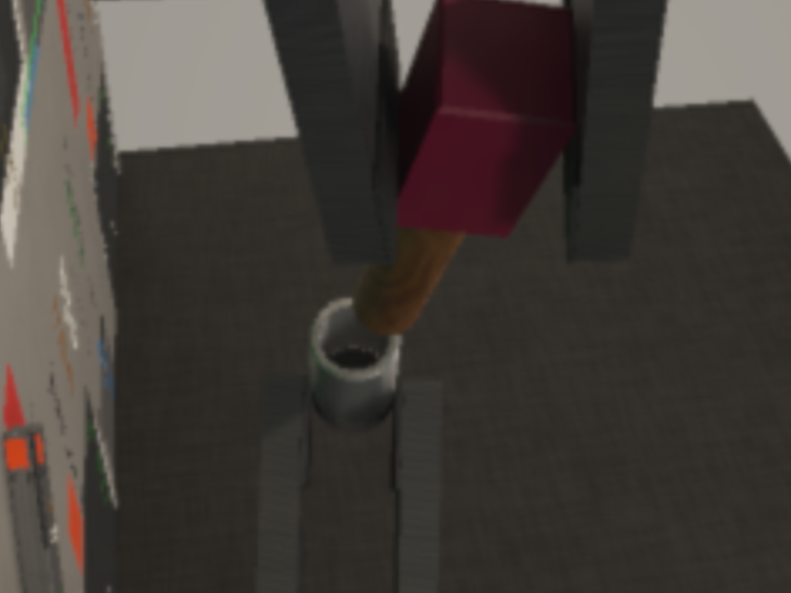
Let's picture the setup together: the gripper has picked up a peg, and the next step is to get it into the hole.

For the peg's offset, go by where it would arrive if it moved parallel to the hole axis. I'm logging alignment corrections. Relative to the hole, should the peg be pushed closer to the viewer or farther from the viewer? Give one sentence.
It should be pushed closer to the viewer.
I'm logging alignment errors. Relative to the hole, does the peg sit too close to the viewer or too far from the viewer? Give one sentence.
It sits too far from the viewer.
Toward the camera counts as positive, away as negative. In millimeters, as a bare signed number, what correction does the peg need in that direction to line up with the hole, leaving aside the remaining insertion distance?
3
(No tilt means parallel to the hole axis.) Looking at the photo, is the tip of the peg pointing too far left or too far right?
It's pointing too far left.
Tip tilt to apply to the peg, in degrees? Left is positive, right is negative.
-8°
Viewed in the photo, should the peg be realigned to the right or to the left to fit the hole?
Left
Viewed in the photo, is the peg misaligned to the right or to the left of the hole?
Right
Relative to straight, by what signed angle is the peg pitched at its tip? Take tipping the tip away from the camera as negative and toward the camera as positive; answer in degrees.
-4°
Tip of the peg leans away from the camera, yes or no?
Yes
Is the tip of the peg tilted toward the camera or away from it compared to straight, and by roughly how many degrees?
Away from the camera, 4°
